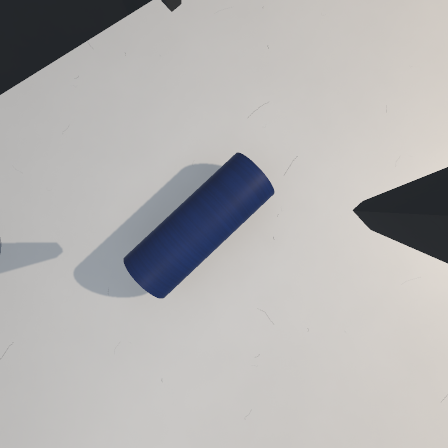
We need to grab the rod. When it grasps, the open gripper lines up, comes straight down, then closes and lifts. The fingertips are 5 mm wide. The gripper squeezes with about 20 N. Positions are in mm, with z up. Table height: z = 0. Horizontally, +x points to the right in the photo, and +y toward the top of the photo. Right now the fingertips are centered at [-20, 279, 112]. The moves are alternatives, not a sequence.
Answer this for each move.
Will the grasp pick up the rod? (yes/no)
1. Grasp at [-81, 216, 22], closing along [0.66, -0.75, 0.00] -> yes
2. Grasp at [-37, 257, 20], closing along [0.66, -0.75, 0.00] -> yes
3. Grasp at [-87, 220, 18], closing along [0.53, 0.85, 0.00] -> no
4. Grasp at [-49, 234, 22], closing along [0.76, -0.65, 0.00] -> yes
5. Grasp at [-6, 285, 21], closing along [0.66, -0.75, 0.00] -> no
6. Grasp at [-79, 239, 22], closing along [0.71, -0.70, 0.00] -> yes
